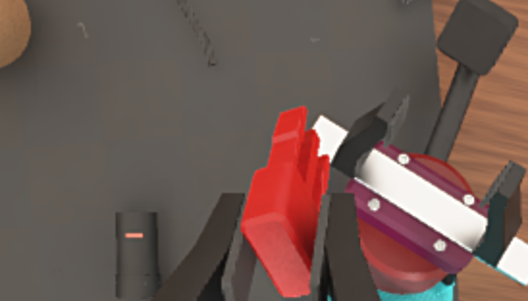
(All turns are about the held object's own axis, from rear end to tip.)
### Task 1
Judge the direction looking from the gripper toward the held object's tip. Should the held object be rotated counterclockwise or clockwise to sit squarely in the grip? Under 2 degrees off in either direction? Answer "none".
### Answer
Clockwise
